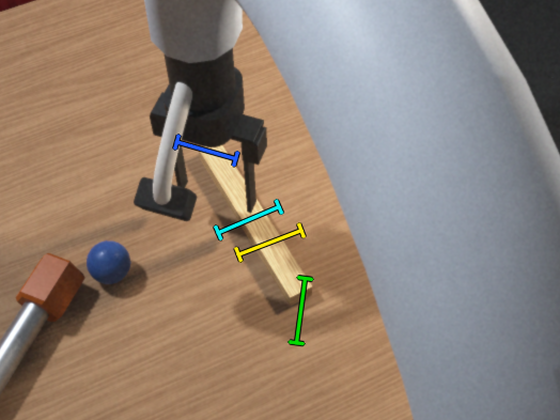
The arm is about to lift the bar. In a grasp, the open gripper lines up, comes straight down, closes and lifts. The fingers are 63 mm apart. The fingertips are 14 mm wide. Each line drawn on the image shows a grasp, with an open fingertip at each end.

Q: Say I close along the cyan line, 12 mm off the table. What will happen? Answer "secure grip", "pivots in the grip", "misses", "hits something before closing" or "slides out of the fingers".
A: secure grip
